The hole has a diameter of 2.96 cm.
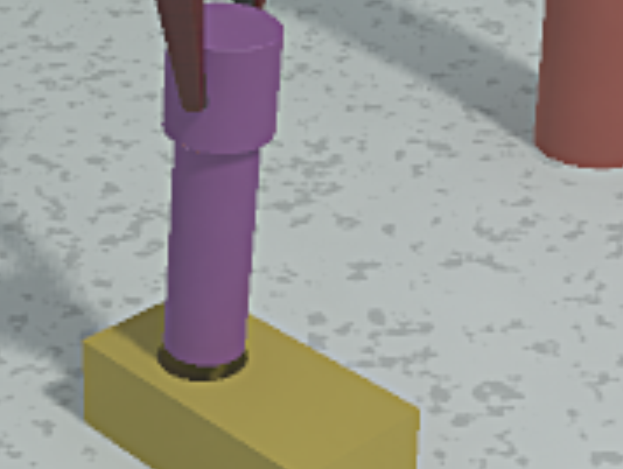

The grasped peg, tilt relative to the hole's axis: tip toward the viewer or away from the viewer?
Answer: away
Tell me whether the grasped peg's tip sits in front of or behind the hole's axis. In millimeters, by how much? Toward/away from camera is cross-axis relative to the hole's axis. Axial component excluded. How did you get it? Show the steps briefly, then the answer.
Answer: Tip at (204, 341), hole at (202, 355)
Gap along the axis ≈ 5.9 mm
Pushed straight in, it lands at (204, 356)
Its miss has a component of 0.7 px toward the viewer
Scale that way ≈ 1.63 px/mm
Offset = 0.7 / 1.63 = 0.4 mm
Answer: in front, 0.4 mm
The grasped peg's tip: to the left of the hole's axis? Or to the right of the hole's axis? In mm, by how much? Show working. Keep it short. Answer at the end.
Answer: Tip at (204, 341), hole at (202, 355)
Gap along the axis ≈ 5.9 mm
Pushed straight in, it lands at (204, 356)
Its miss has a component of 1.6 px to the right
Scale that way ≈ 2.94 px/mm
Offset = 1.6 / 2.94 = 0.5 mm
Answer: right, 0.5 mm
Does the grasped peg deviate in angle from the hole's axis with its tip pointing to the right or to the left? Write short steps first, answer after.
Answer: Tip at (204, 341)
50 mm back along its center line: (212, 214)
If it were straight, that would be at (204, 211)
The difference has a component of 8.3 px to the right
At about 3.08 px/mm, that's 8.3 / 3.08 = 2.7 mm
Its tail end leans asin(2.7 / 50) = 3° that way, so its tip points to the left
Answer: left
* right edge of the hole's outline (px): (245, 355)
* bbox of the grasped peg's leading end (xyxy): [163, 318, 245, 365]
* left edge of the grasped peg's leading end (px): (163, 339)
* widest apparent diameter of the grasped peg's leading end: 82 px
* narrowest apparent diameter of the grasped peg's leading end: 47 px
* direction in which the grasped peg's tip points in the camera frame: [-0.05, 0.88, 0.47]
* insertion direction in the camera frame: [0.00, 0.89, 0.45]
